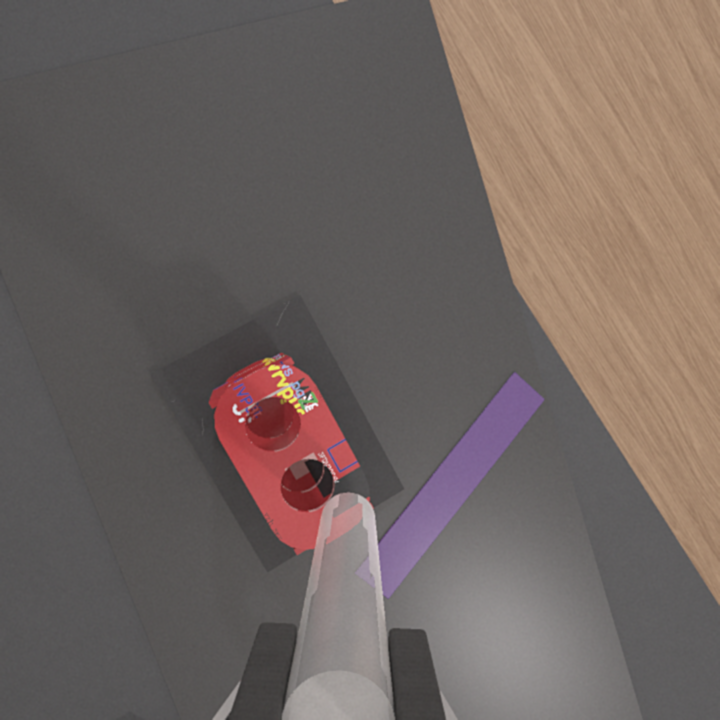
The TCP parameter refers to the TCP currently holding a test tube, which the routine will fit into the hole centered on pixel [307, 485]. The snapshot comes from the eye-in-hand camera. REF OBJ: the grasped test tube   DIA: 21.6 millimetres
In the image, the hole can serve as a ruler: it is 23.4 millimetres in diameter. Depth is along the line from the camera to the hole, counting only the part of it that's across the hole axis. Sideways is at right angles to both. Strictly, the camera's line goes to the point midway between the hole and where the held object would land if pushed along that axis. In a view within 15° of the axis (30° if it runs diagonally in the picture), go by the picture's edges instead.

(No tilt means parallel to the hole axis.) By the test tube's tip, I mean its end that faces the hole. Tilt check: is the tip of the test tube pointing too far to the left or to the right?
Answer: right

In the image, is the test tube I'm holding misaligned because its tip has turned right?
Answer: Yes

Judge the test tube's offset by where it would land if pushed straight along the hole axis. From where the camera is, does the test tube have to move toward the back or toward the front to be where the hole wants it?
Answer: front

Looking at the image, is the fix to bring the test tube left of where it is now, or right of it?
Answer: The fix is to bring it left.

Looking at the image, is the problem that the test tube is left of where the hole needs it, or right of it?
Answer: It's right of it.

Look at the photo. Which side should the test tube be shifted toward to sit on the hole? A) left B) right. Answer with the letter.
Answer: A

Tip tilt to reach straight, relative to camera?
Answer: 6° toward the camera.

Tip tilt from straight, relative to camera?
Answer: 6° away from the camera.

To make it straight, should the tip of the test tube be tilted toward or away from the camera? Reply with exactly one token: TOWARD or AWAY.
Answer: TOWARD
